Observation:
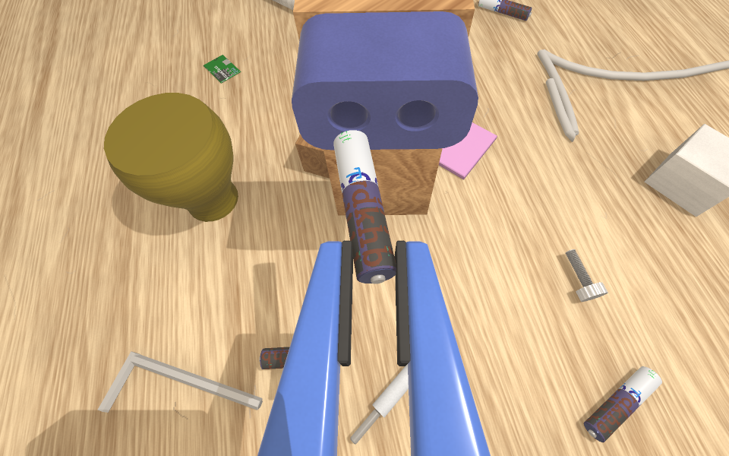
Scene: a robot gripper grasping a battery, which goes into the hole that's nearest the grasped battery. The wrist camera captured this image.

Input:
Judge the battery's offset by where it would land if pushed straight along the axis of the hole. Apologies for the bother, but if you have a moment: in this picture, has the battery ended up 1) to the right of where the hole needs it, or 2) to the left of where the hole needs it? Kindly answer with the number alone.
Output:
1
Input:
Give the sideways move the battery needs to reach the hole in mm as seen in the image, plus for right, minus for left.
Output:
-0.8 mm
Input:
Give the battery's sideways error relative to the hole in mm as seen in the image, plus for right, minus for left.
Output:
+0.8 mm
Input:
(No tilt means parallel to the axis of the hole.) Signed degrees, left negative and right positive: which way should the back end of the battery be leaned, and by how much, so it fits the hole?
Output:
-10°
